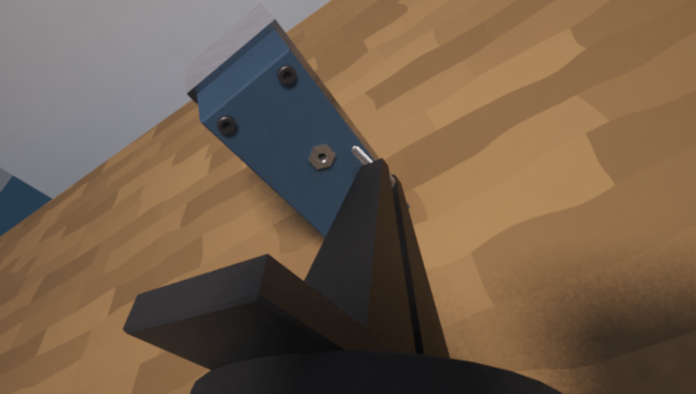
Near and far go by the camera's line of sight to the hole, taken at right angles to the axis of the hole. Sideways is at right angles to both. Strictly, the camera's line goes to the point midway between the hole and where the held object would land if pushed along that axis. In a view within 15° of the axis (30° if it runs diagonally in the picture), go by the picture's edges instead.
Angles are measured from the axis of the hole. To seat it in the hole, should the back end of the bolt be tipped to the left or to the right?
left
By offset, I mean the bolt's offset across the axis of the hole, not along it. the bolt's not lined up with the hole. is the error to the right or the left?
to the right
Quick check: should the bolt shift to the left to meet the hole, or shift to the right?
It should shift to the left.
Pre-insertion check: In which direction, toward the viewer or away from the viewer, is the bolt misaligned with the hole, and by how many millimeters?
Toward the viewer, 2.5 mm
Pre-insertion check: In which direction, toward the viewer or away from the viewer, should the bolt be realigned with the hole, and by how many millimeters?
Away from the viewer, 2.5 mm
